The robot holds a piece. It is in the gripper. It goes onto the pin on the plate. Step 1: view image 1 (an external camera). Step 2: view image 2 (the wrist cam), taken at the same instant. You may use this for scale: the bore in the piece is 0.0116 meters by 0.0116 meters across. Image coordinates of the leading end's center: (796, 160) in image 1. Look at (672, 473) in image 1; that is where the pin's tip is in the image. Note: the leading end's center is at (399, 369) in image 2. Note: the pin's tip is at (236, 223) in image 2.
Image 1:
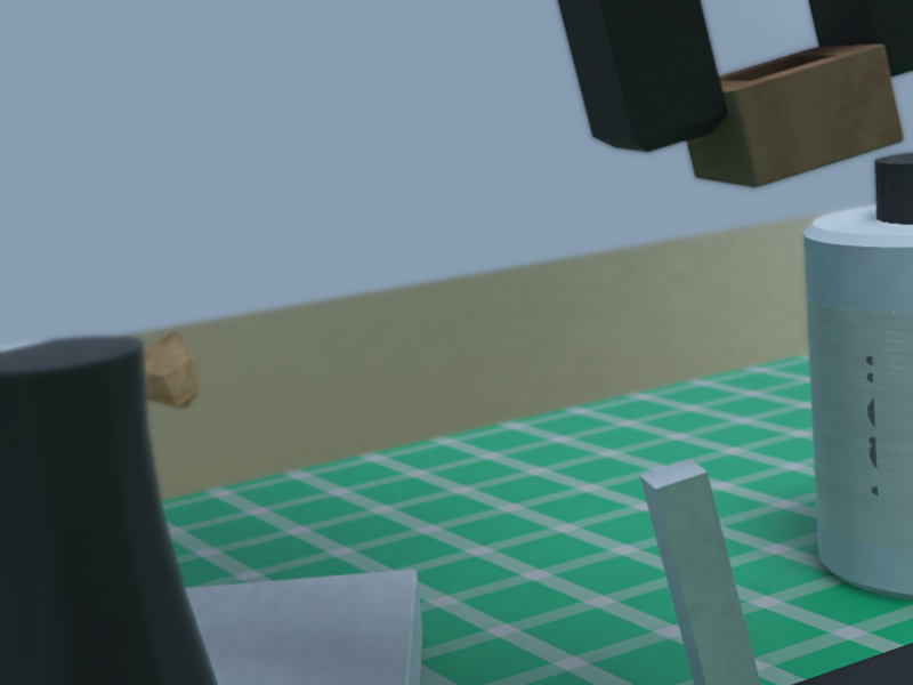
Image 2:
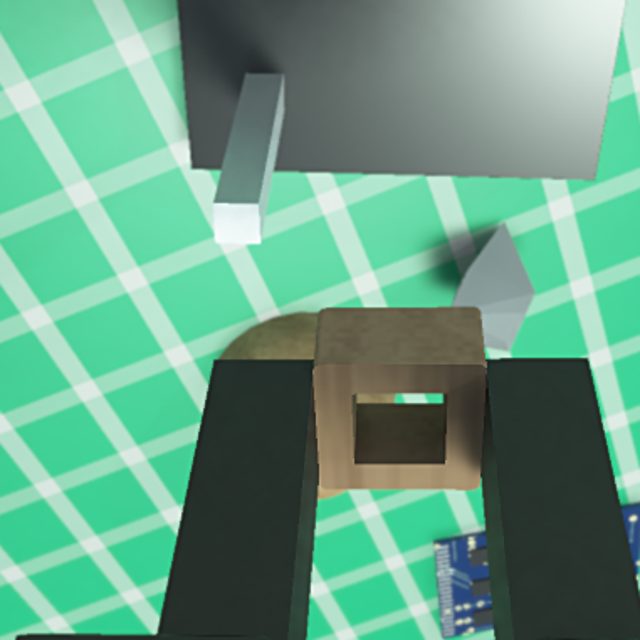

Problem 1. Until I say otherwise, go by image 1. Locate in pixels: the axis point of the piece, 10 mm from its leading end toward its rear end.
(778, 84)
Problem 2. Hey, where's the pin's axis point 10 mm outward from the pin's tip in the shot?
(654, 401)
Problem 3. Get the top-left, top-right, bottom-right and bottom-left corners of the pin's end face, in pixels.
(639, 475), (689, 458), (707, 471), (655, 488)
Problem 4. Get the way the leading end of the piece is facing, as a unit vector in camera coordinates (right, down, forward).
[0.27, 0.94, 0.21]
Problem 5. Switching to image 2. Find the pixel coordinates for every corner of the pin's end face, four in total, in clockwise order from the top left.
(212, 203), (258, 204), (260, 243), (215, 242)
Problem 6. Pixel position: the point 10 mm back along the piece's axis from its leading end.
(399, 419)
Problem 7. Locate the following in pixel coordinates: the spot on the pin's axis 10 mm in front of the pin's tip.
(229, 258)
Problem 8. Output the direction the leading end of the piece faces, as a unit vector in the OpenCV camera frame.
[0.04, -0.63, 0.78]
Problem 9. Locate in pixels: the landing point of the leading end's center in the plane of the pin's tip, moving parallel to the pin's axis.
(398, 232)
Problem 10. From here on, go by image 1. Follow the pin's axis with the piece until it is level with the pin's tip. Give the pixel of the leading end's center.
(855, 415)
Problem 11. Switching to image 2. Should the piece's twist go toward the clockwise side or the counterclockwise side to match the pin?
clockwise
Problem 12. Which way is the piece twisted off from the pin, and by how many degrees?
Counterclockwise, 3°
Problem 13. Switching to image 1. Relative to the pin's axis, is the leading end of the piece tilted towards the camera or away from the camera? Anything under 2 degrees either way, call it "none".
none
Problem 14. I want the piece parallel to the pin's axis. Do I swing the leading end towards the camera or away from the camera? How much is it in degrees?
0 degrees
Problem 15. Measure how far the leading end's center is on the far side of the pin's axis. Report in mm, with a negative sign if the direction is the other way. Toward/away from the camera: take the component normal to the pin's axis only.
6.7
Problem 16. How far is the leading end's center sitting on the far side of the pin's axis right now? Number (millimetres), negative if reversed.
6.7
